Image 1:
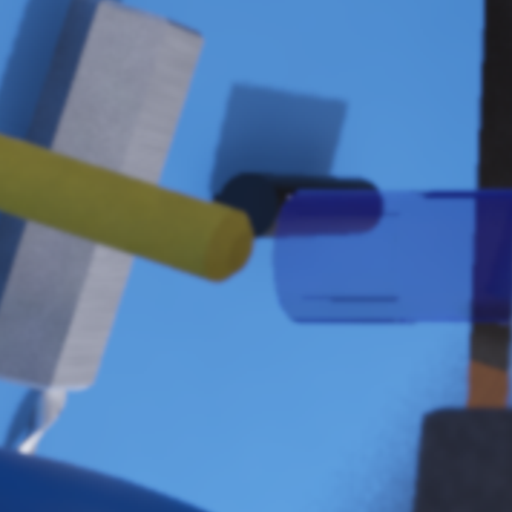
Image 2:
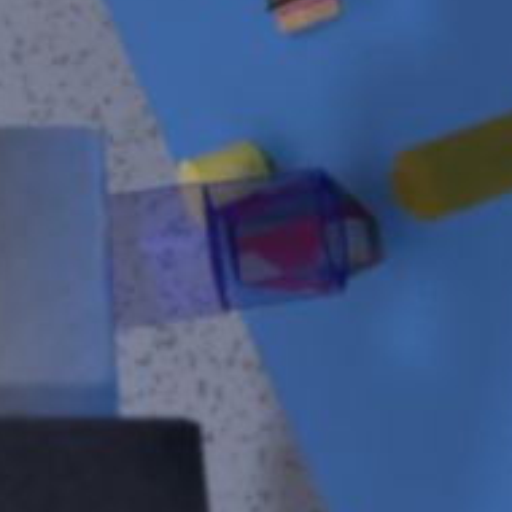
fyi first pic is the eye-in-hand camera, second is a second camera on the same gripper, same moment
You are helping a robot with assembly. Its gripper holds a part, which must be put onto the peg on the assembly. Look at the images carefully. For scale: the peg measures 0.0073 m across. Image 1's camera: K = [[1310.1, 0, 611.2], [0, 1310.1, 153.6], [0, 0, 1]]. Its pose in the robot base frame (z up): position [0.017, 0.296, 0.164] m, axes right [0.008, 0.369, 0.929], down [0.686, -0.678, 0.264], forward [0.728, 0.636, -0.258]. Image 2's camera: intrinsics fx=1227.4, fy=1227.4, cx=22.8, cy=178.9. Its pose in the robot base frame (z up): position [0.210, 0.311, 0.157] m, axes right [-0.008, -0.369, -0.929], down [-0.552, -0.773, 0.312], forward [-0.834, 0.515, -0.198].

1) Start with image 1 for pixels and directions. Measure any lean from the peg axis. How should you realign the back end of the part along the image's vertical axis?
Tilt it down
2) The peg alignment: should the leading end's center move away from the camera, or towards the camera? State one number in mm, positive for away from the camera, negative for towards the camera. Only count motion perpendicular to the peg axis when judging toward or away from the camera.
2.2
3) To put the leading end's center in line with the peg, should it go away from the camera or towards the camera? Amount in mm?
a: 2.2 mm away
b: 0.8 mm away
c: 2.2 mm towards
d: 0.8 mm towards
a
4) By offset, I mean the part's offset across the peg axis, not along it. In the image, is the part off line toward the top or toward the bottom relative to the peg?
Toward the top
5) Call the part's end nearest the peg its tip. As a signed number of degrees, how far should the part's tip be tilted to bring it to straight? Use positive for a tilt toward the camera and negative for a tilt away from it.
-3°
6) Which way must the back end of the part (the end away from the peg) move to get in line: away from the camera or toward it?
Toward it
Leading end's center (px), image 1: (297, 256)
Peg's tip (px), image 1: (241, 251)
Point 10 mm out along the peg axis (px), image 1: (333, 282)
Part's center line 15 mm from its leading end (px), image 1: (455, 257)
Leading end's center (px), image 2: (332, 230)
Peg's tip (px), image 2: (401, 191)
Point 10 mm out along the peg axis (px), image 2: (306, 225)
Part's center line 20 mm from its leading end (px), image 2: (120, 261)
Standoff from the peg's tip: 6.8 mm
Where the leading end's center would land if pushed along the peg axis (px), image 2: (395, 207)
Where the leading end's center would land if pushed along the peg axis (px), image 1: (234, 236)
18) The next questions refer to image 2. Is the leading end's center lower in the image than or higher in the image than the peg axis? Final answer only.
Lower
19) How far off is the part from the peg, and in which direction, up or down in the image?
1.2 mm down
